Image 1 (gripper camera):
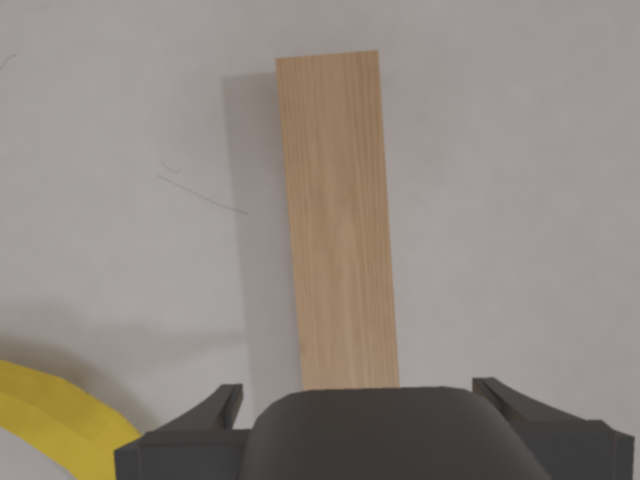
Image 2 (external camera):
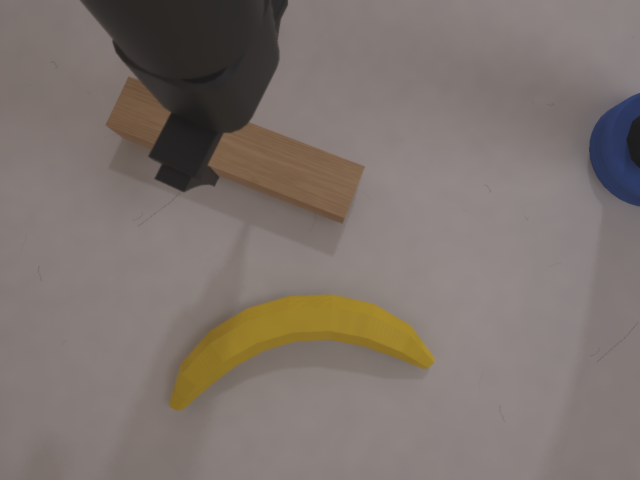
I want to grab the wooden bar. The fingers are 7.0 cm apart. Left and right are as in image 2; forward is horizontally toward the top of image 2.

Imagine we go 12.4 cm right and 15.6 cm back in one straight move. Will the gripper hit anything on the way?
No
